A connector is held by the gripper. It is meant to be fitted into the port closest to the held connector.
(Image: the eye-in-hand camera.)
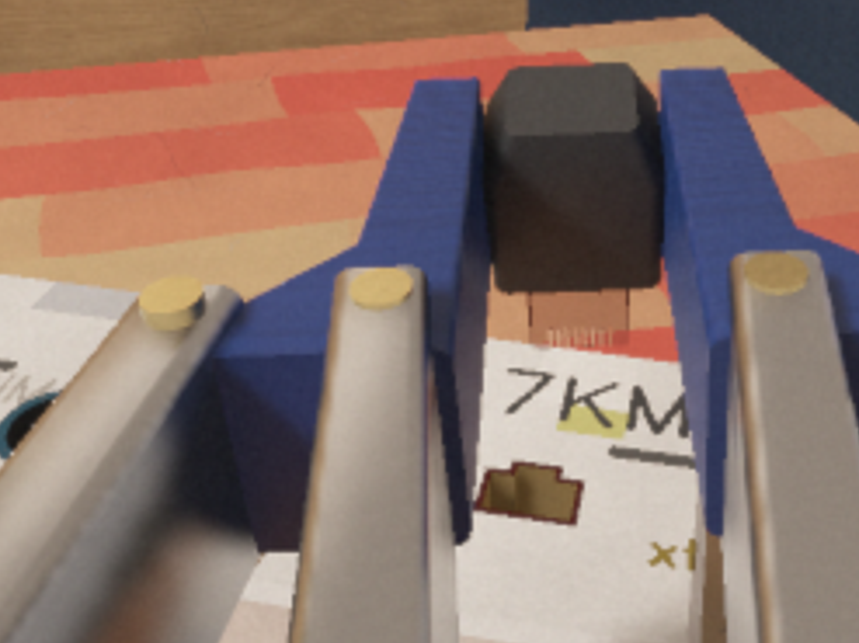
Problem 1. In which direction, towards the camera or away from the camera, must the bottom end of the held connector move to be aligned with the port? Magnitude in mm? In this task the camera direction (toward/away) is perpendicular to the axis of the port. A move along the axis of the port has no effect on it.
away, 5 mm
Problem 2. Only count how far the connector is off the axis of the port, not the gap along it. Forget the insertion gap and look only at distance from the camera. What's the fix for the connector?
Move it away from the camera.
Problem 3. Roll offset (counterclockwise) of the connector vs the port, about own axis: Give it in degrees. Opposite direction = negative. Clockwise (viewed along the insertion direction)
10
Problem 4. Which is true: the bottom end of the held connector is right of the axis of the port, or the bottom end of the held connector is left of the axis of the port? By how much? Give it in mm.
right, 5 mm
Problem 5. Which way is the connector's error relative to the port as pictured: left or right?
Right
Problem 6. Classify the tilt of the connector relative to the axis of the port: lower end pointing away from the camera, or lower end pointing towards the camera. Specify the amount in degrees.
away, 19°
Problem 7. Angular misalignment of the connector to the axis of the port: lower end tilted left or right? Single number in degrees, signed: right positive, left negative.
4
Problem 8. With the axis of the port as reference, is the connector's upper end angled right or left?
left
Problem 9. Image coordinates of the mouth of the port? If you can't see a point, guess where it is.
[529, 496]
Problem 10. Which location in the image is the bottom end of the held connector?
[579, 325]
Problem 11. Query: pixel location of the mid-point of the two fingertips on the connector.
[572, 157]
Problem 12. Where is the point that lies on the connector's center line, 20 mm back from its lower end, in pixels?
[575, 214]
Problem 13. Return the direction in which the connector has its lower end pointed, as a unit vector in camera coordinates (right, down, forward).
[0.04, 0.70, 0.71]
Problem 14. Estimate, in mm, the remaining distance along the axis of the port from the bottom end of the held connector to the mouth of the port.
32 mm
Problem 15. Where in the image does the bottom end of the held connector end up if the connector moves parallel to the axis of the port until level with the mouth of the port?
[565, 525]
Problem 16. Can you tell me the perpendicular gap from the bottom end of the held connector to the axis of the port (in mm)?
7 mm
